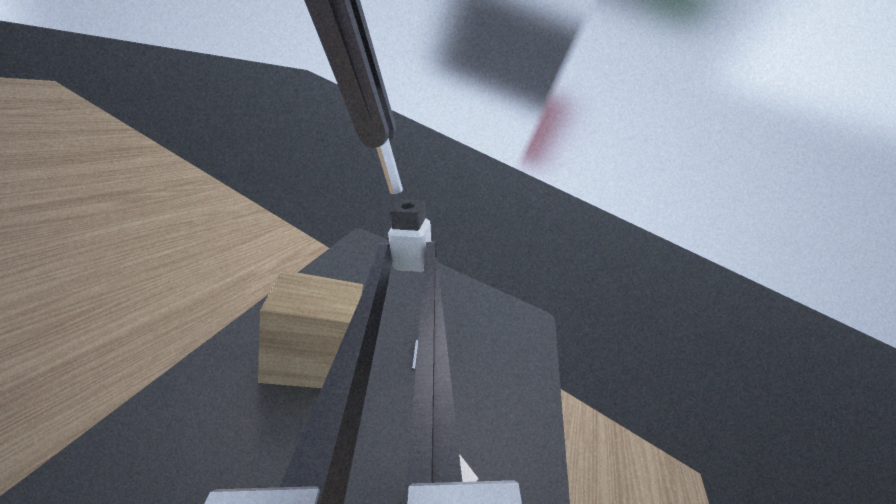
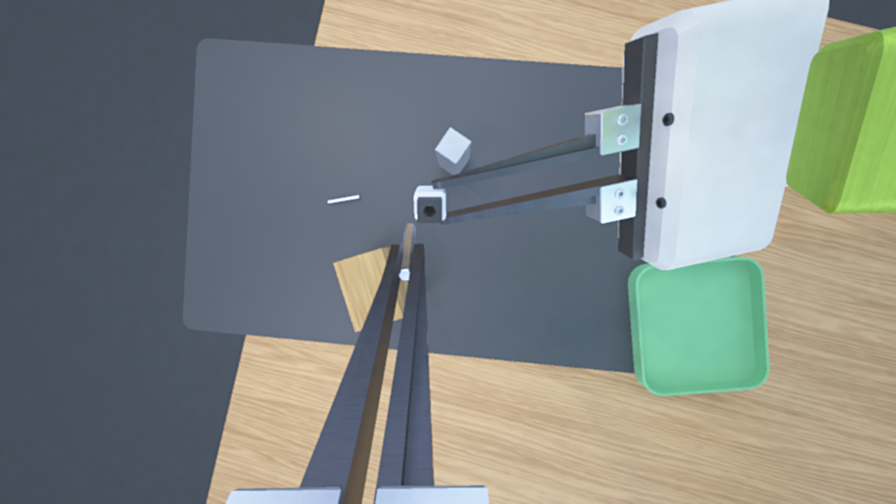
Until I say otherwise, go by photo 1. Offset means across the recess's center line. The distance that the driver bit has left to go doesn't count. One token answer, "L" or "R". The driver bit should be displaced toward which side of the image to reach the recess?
R
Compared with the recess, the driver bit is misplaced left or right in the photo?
Left
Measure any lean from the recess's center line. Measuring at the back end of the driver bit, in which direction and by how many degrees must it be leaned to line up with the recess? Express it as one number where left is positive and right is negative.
-9.3°
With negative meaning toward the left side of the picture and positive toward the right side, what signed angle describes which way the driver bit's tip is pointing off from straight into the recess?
+9.3°
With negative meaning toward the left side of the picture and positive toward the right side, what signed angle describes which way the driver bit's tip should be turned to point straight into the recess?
-9.3°
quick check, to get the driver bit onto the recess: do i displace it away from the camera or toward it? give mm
toward the camera, 10 mm
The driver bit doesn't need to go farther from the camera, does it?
No, it doesn't.
